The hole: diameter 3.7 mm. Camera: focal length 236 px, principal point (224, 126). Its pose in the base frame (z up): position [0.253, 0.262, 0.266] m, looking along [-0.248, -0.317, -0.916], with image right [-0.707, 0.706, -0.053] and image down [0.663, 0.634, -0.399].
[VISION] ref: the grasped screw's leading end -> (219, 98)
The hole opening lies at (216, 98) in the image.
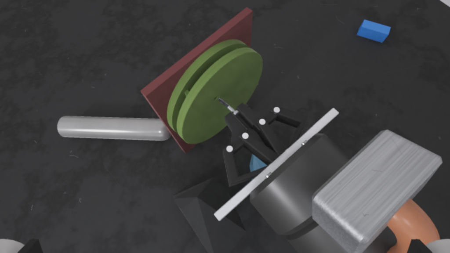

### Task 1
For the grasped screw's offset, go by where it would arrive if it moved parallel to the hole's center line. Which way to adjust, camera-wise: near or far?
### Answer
Far.
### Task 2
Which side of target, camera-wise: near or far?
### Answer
Near.
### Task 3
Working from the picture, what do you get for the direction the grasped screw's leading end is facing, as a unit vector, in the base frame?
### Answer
[-0.01, -1.00, 0.01]
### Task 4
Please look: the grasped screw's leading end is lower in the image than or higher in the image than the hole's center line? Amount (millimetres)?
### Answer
Higher, 1.4 mm
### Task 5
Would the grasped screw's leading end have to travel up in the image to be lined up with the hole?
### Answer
No
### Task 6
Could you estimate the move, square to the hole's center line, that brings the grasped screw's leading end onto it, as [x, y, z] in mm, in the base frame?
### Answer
[0.3, 0.0, -3.4]
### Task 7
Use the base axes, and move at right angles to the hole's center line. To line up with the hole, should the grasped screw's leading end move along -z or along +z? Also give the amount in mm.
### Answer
-z, 3.4 mm
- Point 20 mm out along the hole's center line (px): (233, 113)
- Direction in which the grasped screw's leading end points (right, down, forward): [-0.70, -0.64, 0.31]
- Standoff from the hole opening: 4.0 mm
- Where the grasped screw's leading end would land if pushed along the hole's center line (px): (215, 95)
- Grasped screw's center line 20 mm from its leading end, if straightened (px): (237, 114)
